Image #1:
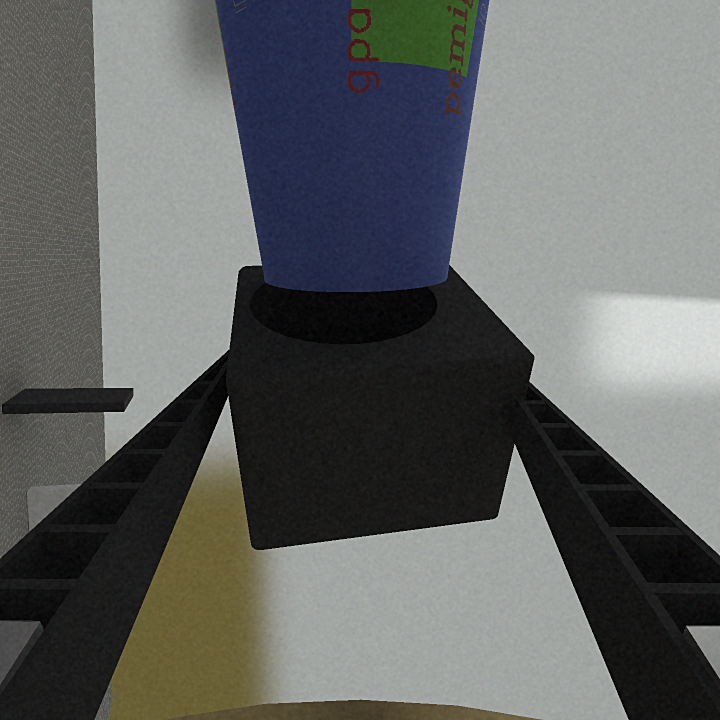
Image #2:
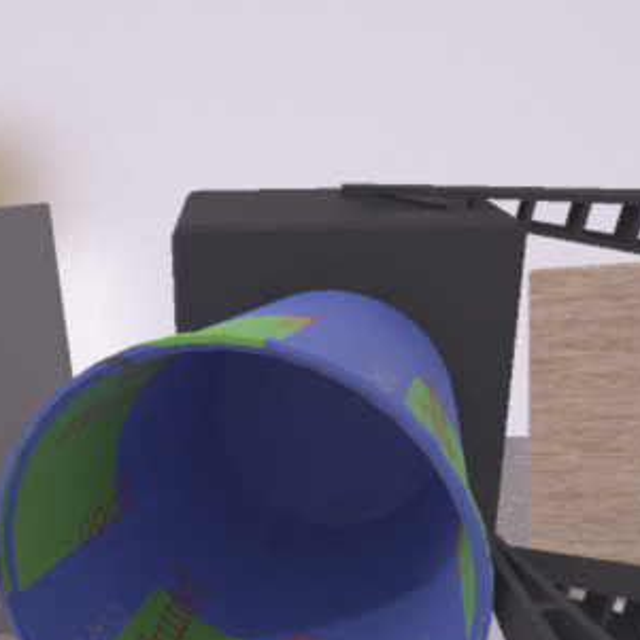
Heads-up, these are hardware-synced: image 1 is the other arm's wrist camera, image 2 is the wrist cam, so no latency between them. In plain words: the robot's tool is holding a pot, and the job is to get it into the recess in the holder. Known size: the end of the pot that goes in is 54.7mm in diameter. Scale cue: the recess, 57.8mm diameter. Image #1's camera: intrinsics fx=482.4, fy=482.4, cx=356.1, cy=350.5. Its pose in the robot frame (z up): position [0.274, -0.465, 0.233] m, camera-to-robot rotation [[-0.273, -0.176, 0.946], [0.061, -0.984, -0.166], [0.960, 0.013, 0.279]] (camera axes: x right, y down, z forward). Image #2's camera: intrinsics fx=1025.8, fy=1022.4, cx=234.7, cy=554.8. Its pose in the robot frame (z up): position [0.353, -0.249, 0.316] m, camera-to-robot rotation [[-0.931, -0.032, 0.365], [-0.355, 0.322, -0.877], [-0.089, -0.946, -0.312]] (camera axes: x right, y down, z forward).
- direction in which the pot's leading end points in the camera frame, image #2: [0.25, -0.42, 0.87]
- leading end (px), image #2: (329, 415)
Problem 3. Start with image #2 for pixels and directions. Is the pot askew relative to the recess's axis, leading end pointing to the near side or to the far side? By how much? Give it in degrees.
4 degrees to the far side
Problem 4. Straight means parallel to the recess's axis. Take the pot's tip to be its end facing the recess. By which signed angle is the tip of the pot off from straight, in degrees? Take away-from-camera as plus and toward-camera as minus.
+4°
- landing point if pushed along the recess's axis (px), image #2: (327, 405)
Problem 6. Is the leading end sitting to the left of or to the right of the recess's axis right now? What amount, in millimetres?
1 mm right
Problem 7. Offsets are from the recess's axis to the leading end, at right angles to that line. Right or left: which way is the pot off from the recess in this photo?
It's off to the right.
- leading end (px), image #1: (355, 277)
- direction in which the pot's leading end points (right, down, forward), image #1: [0.01, 0.96, 0.28]
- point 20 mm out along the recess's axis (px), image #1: (343, 235)
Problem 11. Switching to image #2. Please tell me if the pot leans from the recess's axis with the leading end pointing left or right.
right
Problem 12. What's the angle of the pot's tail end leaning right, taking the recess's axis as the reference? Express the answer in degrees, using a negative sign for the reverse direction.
-14
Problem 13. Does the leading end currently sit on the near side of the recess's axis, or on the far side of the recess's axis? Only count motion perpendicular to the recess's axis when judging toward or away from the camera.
near side
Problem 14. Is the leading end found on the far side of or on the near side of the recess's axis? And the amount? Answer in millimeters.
4 mm to the near side
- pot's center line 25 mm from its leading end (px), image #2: (307, 452)
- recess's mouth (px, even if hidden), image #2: (326, 420)
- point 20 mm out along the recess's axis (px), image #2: (333, 451)
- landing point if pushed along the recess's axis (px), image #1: (355, 297)
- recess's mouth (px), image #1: (343, 298)
